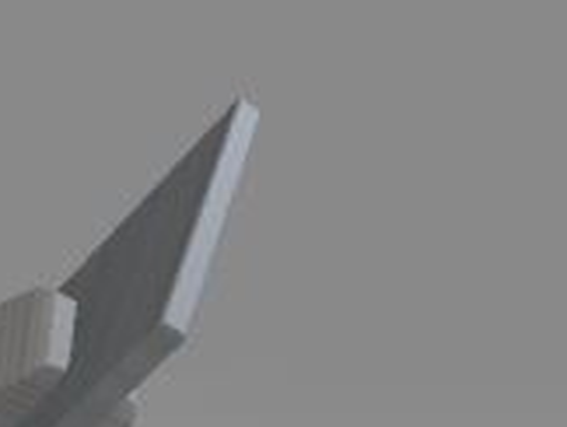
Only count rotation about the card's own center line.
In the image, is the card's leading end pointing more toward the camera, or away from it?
Toward
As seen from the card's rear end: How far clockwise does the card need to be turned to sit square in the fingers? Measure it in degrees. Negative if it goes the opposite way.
13
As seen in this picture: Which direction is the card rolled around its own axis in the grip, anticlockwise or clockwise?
Clockwise
